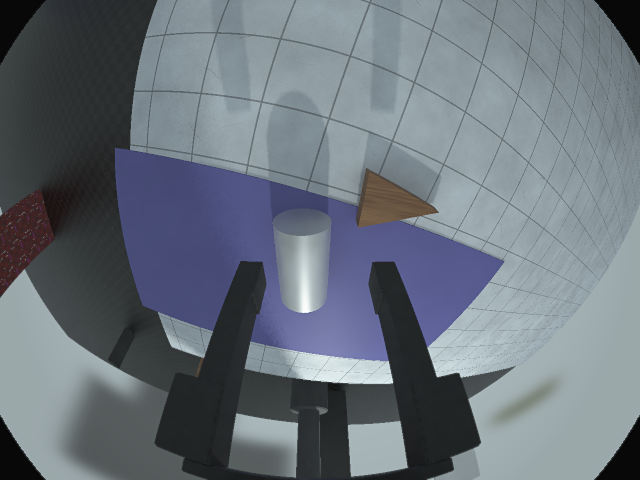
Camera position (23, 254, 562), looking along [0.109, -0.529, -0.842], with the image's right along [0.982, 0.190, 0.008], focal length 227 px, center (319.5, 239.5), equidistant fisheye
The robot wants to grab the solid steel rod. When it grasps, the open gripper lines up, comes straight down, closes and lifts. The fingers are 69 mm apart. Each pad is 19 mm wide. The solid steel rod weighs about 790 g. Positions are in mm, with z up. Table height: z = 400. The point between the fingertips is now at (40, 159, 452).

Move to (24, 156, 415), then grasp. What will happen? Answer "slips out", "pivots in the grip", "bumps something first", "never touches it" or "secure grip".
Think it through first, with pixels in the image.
Open fingertips: (253, 242) and (340, 242)
Their height above the table: 15 mm
Way in: clear.
The fingers overlap it by 27 mm from their tips.
Width at the pads: 41 mm
Once gripped, the pads press on it head-on.
Weight: about 790 g
Center of mass: (303, 262), 15 mm horizontally from the middle of where it's gripped
The pads can hold that.
Answer: secure grip
